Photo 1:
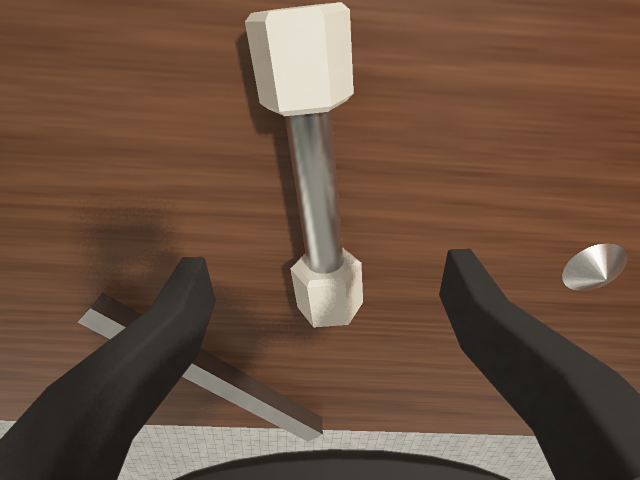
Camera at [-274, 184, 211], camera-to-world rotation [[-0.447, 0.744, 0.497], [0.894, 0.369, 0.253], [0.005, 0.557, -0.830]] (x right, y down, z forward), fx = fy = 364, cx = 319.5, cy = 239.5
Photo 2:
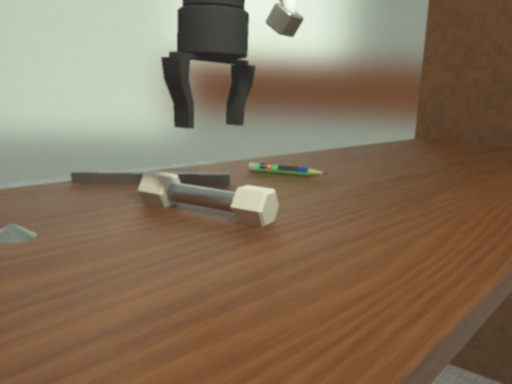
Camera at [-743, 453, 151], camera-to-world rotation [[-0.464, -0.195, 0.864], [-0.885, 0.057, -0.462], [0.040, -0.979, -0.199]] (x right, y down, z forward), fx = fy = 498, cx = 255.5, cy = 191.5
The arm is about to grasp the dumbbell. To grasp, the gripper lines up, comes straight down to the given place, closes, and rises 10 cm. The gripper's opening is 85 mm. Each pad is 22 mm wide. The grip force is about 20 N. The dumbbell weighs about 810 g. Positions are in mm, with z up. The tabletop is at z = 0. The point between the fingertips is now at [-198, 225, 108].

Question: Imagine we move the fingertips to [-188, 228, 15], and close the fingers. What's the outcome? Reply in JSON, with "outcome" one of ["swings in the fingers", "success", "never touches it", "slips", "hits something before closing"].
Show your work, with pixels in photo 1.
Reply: Open fingertips: [247, 193] and [390, 188]
Their height above the table: 15 mm
Way in: clear.
The fingers overlap it by 18 mm from their tips.
Width at the pads: 25 mm
Once gripped, the pads press on it head-on.
Weight: about 810 g
Center of mass: [317, 193], 1 mm horizontally from the middle of where it's gripped
The pads can hold that.
Answer: {"outcome": "success"}

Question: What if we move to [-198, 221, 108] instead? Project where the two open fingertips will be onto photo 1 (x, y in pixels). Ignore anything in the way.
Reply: [199, 277] and [434, 270]

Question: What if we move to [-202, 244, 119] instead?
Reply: [257, 313] and [503, 306]

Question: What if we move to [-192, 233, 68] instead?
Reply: [243, 241] and [423, 235]

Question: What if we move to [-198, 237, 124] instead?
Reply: [234, 324] and [487, 317]

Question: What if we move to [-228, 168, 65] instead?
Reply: [118, 106] and [338, 98]

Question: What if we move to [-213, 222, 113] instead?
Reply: [210, 257] and [466, 249]

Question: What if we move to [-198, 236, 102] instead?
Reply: [240, 280] and [461, 274]

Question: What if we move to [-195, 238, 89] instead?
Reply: [248, 268] and [450, 262]
